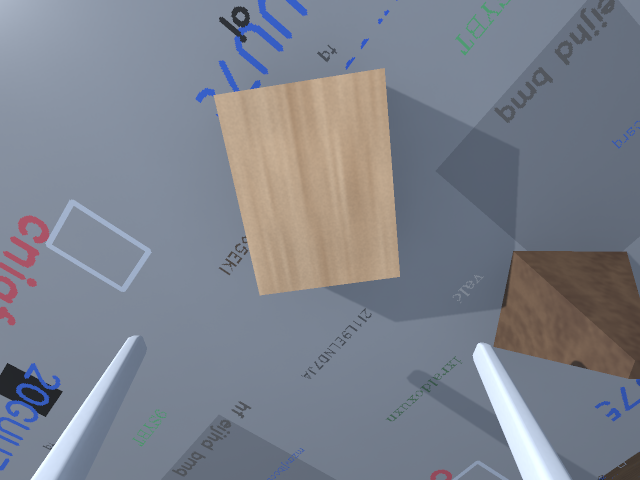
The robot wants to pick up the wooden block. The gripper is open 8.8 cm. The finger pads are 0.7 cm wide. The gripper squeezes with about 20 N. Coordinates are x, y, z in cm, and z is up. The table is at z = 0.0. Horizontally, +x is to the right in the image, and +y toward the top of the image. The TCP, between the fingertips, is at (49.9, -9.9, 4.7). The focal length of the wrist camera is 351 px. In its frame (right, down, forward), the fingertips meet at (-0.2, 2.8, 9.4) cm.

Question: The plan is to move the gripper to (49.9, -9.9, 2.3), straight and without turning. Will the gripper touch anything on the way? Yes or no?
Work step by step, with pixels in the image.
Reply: Path of the gripper's tip: (311, 346) to (312, 300)
Height above the table: 4.7 cm to 2.3 cm
Nothing is in the way.
Answer: No
